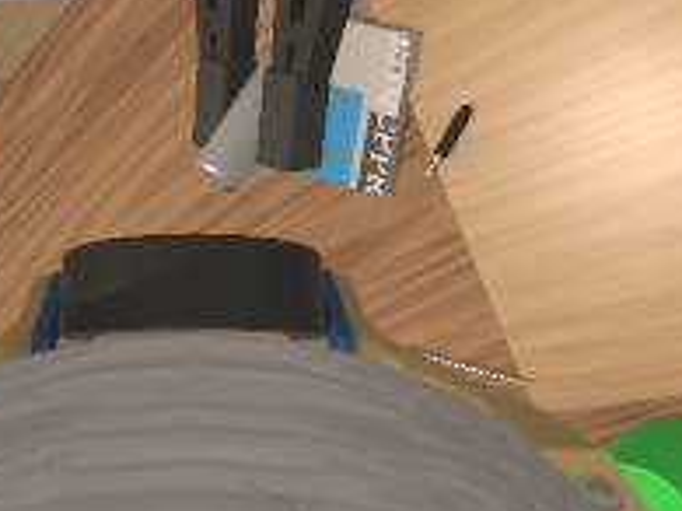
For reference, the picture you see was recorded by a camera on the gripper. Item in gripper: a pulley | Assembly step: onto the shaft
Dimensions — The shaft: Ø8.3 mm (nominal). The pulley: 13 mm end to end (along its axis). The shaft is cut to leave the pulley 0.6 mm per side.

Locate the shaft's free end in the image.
(214, 179)
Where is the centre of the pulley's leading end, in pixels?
(191, 256)
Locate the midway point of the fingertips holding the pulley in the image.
(191, 285)
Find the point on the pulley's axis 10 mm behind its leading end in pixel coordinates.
(191, 317)
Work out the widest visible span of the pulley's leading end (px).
260 px
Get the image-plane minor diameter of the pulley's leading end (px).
42 px
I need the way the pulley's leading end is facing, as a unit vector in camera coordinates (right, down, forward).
[0.00, -0.99, 0.16]
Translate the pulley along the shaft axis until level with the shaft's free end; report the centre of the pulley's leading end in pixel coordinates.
(228, 200)
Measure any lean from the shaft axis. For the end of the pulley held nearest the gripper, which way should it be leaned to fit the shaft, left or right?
left
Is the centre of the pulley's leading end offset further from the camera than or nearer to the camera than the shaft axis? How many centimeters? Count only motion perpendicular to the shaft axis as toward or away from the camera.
Hard to tell from this view: somewhere between 0.0 cm and 1.1 cm further. A closer look or another angle would help.
